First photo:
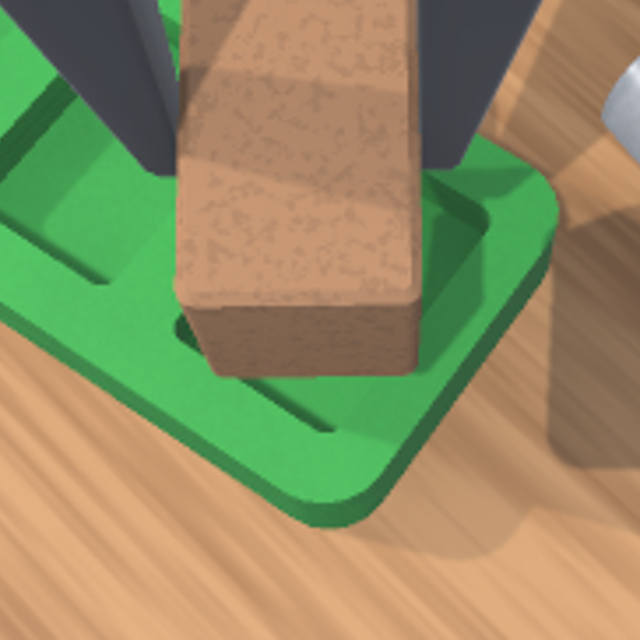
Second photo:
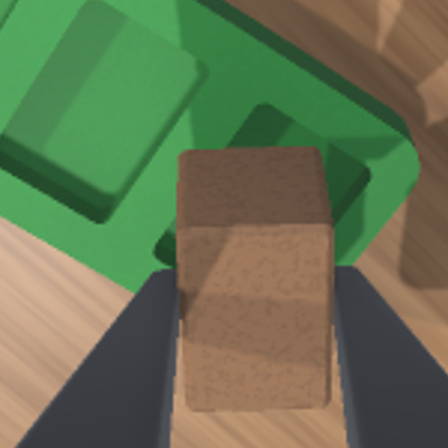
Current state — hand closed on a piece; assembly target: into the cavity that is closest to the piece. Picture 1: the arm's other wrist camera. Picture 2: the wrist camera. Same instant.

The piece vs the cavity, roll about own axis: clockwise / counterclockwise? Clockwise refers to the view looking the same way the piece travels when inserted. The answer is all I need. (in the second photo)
Counterclockwise

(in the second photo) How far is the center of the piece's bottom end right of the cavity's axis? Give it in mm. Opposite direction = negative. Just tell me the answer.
-1.5

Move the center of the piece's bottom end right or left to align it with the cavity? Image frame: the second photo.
Right

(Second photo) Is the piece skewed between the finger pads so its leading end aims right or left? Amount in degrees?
Left, 1.3 deg

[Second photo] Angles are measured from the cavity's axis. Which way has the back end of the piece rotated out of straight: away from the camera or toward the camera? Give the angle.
Away from the camera, 5.7°

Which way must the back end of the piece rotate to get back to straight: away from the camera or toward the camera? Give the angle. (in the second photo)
Toward the camera, 5.7°
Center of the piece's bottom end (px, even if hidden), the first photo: (314, 235)
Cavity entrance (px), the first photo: (334, 273)
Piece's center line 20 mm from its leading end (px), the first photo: (299, 139)
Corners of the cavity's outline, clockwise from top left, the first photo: (338, 119), (498, 216), (330, 440), (166, 332)
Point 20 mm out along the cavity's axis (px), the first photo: (320, 168)
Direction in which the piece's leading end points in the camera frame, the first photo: [-0.02, 0.22, 0.97]
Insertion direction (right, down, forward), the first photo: [0.00, 0.32, 0.95]
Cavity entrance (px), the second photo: (261, 214)
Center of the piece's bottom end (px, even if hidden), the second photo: (251, 235)
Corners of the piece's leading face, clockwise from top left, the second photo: (184, 152), (314, 148), (313, 311), (193, 315)
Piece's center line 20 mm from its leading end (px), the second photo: (256, 319)
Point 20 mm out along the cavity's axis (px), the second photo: (264, 279)
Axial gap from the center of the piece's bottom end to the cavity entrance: 7.4 mm
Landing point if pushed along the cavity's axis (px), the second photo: (250, 212)
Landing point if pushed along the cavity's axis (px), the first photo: (320, 270)
